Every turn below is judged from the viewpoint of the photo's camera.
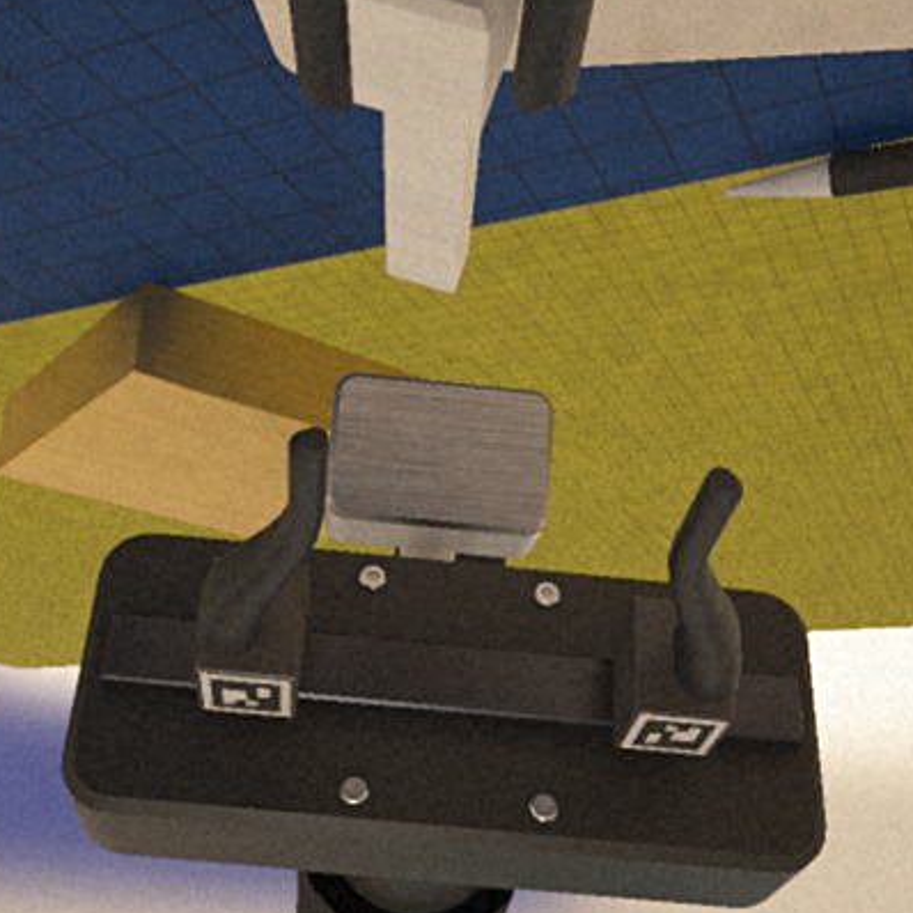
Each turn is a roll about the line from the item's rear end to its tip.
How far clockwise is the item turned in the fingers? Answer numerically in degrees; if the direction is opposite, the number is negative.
18
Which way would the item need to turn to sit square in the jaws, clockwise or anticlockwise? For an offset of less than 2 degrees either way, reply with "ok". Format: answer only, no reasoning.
Anticlockwise
